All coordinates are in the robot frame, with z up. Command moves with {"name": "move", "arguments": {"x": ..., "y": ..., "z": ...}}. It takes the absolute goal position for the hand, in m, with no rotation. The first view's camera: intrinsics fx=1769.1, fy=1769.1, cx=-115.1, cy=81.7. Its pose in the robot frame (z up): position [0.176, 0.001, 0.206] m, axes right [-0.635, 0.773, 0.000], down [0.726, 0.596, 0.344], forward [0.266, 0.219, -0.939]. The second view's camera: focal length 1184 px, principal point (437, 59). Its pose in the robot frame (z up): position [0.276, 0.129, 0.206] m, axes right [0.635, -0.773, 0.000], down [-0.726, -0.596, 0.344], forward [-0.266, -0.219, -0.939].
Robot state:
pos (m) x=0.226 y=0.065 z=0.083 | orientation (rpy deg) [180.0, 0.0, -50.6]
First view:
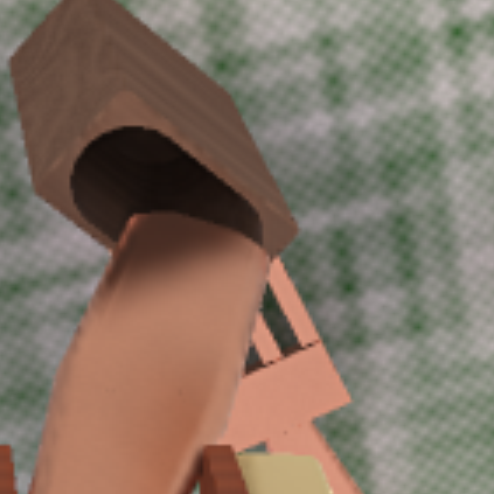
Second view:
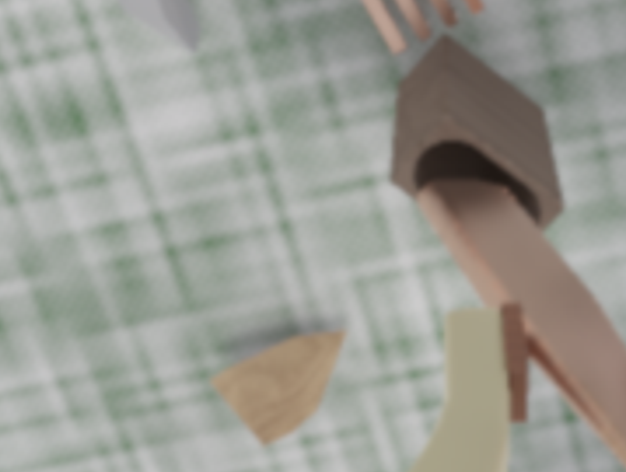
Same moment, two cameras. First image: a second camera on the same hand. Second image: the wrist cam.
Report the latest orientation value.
[180.0, 0.0, -50.6]
